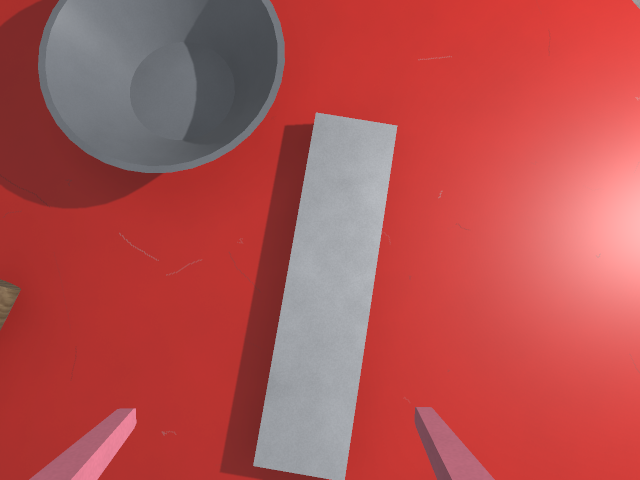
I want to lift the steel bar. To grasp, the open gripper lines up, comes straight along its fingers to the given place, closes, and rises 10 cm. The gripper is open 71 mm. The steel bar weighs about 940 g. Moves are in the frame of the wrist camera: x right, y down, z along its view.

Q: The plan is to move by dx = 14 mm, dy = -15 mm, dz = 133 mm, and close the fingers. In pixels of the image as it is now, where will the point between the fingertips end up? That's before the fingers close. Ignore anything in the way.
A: (325, 296)

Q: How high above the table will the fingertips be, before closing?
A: 5 mm

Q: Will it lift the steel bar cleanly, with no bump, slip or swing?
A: Yes

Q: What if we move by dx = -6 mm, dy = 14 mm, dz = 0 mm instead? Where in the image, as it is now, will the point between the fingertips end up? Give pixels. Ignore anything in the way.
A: (254, 469)

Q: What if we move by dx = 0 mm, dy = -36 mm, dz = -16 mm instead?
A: (269, 278)

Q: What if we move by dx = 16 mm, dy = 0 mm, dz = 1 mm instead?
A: (338, 413)

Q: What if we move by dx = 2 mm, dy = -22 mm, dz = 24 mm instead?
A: (289, 316)
